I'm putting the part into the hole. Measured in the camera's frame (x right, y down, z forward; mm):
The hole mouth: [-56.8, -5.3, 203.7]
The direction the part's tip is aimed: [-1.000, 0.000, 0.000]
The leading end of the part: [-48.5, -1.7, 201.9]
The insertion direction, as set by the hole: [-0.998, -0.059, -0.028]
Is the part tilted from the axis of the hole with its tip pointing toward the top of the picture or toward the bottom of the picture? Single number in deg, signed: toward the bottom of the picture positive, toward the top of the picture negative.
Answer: 3
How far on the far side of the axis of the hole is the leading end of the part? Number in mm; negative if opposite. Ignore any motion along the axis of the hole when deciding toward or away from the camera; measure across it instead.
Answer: -2
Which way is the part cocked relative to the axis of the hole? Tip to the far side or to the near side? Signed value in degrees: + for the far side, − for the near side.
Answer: 2
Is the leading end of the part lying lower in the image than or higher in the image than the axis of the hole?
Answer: Lower
